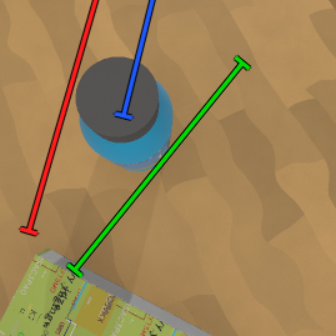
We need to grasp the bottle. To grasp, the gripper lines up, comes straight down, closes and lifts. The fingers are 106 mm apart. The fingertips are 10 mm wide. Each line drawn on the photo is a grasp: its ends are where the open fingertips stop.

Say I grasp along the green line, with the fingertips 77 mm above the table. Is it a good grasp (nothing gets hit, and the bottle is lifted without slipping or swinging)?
No
